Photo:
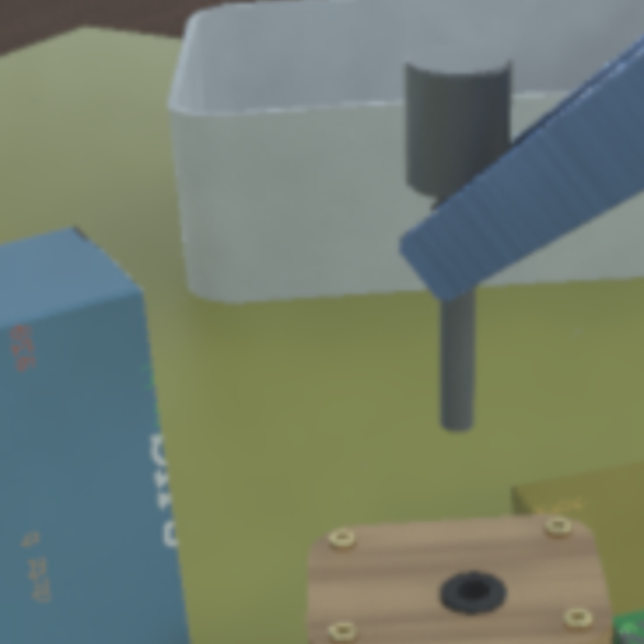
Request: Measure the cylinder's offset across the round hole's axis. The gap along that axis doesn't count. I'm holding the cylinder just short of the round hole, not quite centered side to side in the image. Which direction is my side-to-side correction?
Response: Rightward.
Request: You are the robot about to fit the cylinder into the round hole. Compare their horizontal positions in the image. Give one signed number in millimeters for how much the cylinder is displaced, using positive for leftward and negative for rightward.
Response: +1.5 mm
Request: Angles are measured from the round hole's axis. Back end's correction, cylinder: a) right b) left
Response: b
